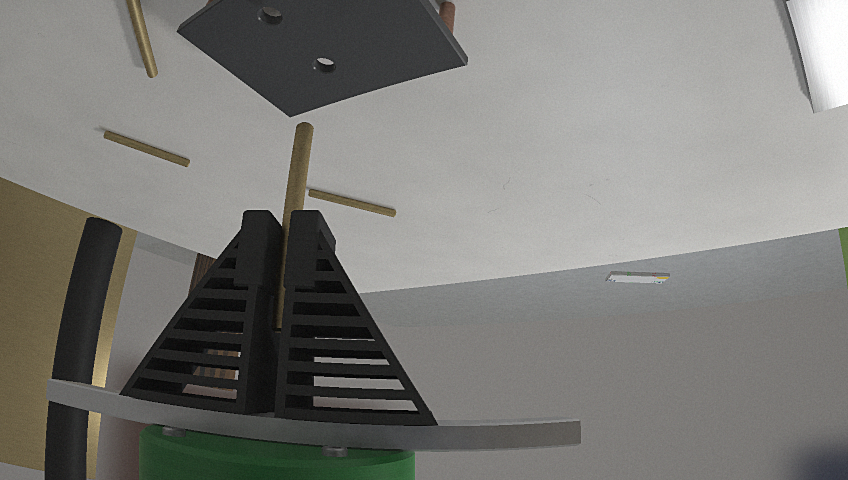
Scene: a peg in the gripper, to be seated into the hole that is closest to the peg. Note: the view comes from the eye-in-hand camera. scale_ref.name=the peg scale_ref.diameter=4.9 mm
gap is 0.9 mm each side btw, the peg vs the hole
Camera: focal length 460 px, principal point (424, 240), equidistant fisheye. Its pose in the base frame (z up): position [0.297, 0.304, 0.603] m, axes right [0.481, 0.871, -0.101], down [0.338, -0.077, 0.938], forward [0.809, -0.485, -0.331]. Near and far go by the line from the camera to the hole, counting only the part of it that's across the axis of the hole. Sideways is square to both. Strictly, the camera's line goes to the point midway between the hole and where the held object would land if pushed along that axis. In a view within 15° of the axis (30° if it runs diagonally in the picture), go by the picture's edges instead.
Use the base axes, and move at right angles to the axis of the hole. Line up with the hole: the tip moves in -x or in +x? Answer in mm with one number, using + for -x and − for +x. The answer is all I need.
-2
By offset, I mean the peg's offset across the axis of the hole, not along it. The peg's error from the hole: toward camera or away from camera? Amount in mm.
Toward camera, 2 mm.
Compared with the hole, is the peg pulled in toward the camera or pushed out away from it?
Pulled in
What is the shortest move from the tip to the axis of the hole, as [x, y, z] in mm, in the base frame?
[1.6, -0.9, 0.0]
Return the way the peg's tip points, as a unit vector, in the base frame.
[-0.04, -0.08, -1.00]
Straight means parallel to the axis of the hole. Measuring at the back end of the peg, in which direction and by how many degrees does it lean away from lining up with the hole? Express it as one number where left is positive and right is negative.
-5°
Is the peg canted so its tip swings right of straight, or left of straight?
Left
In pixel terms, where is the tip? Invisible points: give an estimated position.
(305, 125)
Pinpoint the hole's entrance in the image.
(323, 66)
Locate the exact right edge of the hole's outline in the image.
(334, 68)
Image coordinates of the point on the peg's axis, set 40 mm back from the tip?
(287, 265)
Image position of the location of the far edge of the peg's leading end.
(304, 128)
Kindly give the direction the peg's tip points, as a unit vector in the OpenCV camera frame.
[0.01, -0.94, 0.33]
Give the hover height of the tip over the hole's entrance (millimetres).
23 mm
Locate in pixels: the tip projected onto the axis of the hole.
(306, 129)
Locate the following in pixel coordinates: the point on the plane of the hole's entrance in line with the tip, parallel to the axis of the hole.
(323, 62)
